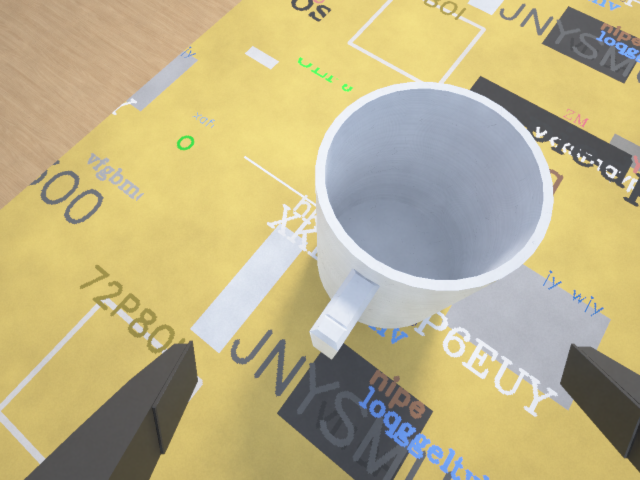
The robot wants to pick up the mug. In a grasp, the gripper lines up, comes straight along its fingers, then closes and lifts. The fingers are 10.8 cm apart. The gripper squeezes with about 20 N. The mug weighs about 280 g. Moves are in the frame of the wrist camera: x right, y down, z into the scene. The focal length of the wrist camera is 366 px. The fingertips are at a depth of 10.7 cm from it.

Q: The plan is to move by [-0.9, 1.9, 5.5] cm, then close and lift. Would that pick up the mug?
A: No.

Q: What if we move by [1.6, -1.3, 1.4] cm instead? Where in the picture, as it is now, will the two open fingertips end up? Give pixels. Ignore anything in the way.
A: [258, 306] and [584, 309]
